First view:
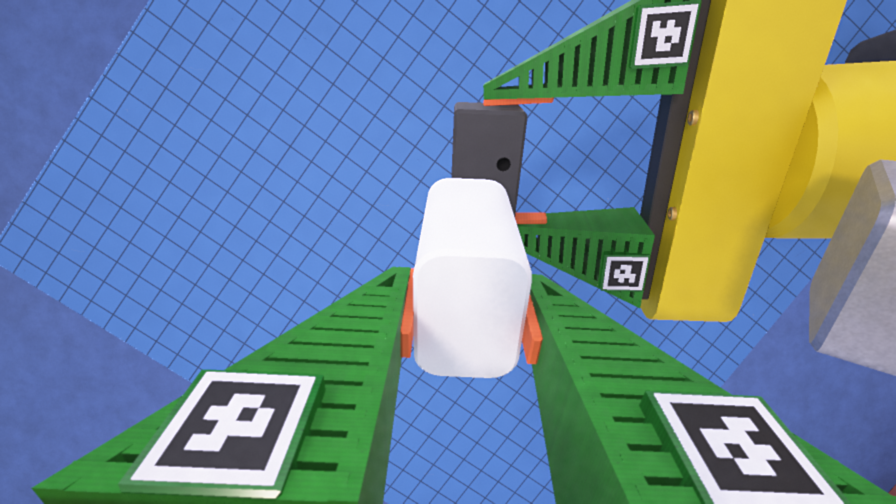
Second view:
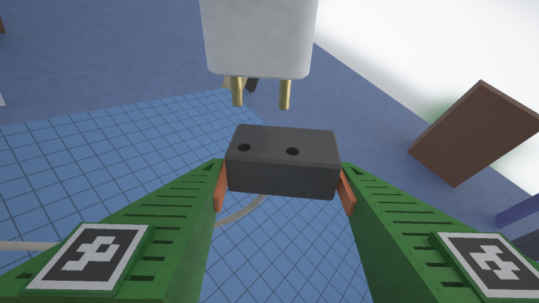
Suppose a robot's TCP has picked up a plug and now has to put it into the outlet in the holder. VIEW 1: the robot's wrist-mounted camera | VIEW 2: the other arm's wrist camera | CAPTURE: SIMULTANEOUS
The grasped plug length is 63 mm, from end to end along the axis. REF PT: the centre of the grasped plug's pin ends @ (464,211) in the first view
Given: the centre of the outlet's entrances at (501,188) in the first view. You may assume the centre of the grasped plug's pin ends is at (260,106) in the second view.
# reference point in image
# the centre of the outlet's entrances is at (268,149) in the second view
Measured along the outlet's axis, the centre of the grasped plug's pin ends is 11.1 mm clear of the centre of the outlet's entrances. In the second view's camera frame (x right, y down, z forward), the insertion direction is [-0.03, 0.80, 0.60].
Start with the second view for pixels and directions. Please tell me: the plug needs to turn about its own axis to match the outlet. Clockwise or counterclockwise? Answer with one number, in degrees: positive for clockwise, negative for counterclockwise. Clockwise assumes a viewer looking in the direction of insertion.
0
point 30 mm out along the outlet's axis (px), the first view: (510,221)
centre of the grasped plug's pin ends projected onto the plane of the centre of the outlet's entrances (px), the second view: (260,130)
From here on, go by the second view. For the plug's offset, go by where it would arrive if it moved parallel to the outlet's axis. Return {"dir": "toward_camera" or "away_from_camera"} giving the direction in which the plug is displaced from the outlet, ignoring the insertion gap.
{"dir": "away_from_camera"}
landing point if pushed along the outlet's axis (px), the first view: (464,199)
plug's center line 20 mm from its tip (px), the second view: (260,56)
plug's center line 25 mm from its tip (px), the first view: (466,243)
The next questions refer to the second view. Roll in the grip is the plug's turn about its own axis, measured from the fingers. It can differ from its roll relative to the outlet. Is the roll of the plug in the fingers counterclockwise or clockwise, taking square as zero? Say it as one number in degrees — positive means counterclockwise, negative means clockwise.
1
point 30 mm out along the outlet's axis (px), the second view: (270,72)
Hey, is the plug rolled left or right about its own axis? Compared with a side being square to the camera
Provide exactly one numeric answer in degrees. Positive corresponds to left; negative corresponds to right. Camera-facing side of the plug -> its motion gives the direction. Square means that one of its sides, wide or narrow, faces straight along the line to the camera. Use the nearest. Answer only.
8
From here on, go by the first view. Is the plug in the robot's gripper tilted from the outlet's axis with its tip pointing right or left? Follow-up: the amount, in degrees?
0 degrees
